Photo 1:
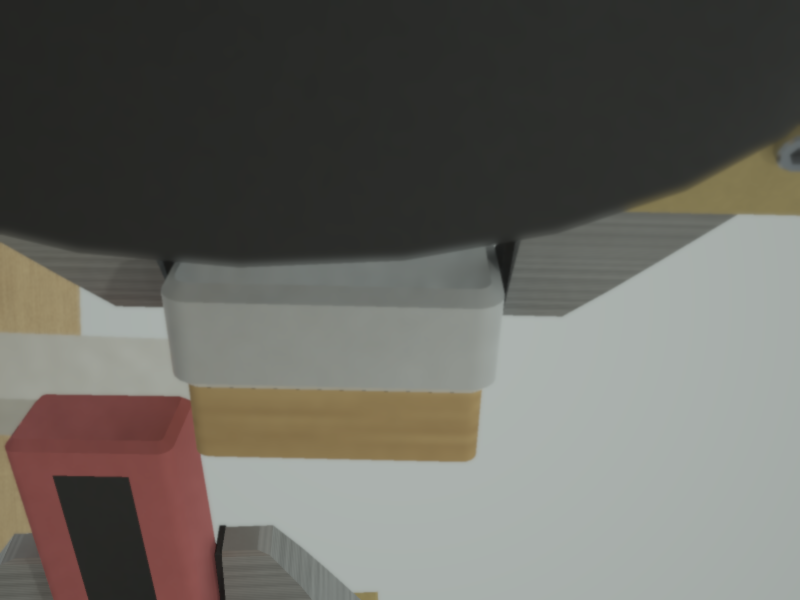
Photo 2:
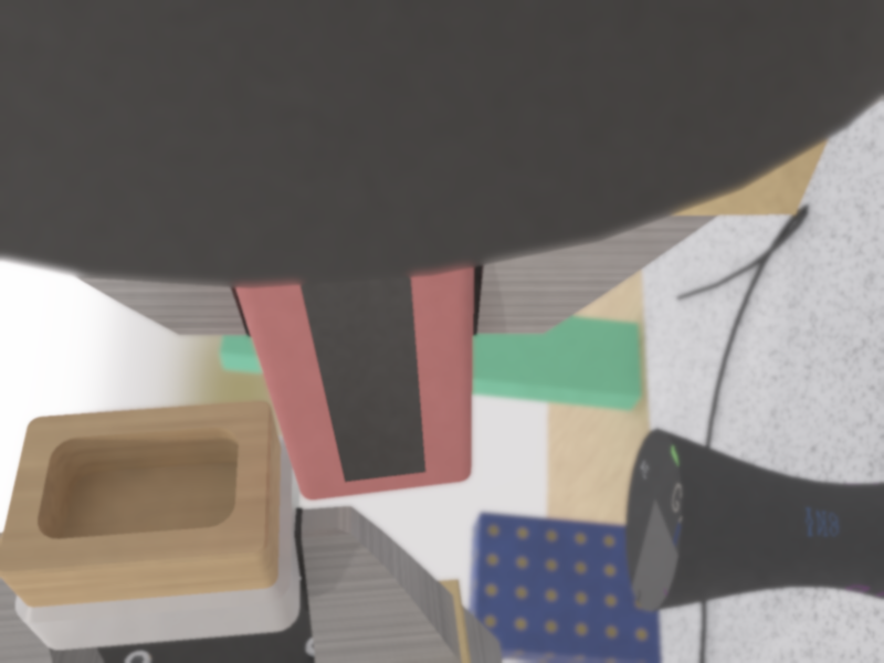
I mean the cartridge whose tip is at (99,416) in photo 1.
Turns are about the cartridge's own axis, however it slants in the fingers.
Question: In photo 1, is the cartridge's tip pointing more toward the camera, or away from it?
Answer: toward
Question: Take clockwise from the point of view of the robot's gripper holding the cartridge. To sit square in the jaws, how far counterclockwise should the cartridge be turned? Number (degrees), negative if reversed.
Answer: -6
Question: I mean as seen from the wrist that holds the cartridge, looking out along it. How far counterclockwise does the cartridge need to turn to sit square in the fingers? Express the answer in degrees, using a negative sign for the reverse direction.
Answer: -6
